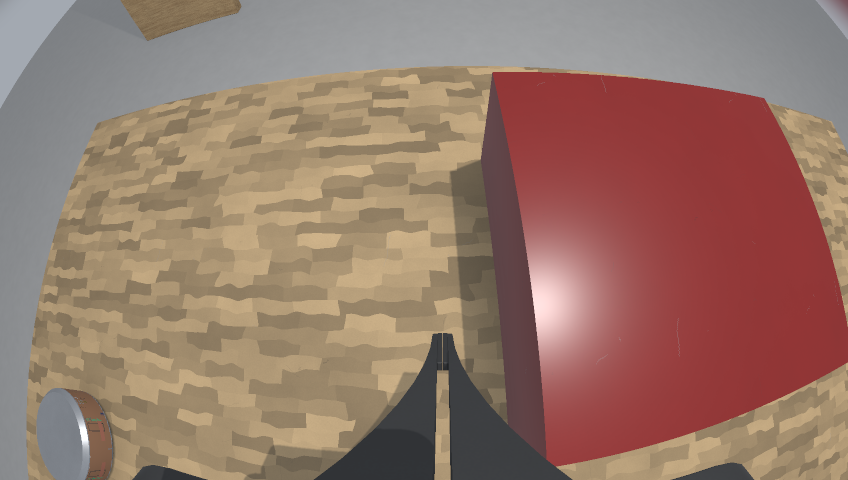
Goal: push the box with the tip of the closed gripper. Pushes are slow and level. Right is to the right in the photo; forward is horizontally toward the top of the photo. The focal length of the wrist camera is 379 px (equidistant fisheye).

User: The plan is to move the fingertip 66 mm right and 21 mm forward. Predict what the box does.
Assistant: It slides along with almost no turn.

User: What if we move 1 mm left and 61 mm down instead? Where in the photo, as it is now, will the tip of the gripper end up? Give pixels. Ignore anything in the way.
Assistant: [440, 349]

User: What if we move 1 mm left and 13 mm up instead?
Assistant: [438, 332]

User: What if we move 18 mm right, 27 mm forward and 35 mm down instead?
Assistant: [473, 294]

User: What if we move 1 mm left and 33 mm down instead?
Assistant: [439, 344]
